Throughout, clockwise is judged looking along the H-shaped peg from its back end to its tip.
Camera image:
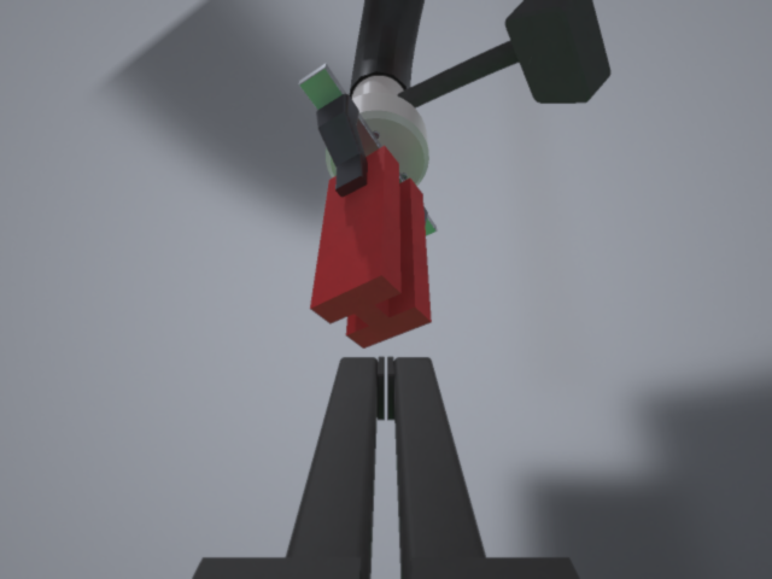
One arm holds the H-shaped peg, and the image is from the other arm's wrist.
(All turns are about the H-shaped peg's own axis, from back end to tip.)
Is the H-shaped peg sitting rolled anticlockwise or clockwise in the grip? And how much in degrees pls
Clockwise, 4°

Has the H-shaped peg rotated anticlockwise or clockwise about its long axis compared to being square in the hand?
Clockwise
